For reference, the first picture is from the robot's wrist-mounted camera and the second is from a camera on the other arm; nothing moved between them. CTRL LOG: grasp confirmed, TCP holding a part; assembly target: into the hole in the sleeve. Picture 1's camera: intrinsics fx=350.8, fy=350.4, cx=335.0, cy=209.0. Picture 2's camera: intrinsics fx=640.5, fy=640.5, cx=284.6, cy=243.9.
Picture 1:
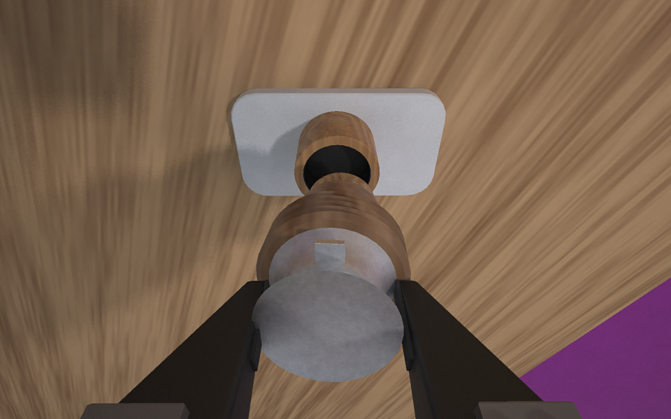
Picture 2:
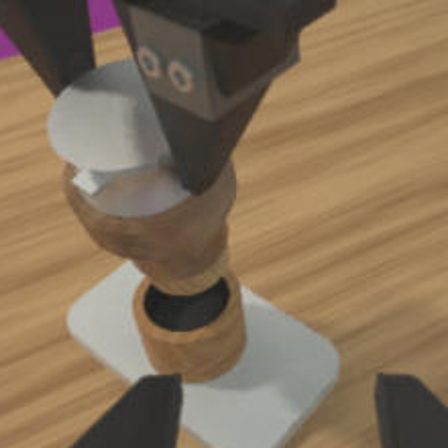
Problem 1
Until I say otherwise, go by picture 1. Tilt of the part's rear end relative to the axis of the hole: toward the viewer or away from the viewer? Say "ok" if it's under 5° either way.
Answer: Toward

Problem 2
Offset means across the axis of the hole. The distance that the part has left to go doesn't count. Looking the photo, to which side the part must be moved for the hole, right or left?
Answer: Left

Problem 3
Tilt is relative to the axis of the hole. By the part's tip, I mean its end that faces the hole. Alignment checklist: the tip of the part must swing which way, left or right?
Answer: left

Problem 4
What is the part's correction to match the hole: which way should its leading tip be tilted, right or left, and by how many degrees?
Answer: Left, 4 degrees

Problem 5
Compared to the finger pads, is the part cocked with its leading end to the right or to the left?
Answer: Right

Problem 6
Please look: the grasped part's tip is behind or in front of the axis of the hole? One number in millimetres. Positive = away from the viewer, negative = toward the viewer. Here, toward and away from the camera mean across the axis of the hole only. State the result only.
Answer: 5

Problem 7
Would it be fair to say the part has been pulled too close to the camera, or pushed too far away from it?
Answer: pushed
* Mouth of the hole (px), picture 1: [337, 175]
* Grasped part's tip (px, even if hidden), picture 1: [341, 203]
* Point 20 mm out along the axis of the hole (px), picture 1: [337, 203]
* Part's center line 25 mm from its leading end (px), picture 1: [337, 235]
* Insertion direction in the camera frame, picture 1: [-0.01, -0.62, 0.78]
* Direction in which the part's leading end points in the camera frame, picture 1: [0.06, -0.46, 0.88]
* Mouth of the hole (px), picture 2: [186, 296]
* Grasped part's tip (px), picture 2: [188, 259]
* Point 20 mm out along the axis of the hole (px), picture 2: [177, 256]
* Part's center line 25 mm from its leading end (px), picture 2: [168, 215]
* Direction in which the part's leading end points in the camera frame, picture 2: [0.10, 0.53, 0.84]
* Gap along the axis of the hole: 13 mm
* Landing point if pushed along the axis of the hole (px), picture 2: [193, 285]
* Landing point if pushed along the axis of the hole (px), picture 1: [340, 184]
